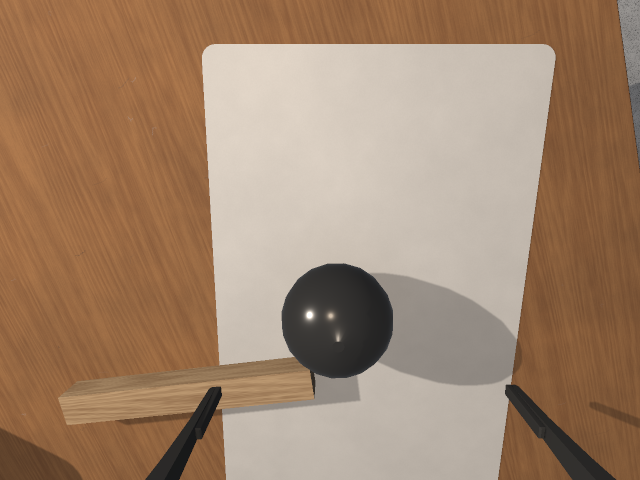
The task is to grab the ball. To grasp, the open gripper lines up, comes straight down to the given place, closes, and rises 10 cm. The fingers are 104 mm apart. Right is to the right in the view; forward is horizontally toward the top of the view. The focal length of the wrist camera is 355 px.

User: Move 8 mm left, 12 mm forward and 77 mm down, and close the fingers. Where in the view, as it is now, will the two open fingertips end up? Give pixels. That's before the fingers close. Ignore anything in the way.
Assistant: (245, 288) and (427, 285)

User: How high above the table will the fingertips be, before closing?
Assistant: 47 mm

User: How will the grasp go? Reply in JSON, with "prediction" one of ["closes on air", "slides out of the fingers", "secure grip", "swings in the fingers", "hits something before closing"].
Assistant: {"prediction": "slides out of the fingers"}

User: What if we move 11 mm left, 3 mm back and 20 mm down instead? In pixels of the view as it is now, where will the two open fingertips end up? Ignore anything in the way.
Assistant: (211, 367) and (454, 365)

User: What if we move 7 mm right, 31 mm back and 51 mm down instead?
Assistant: (266, 382) and (464, 381)
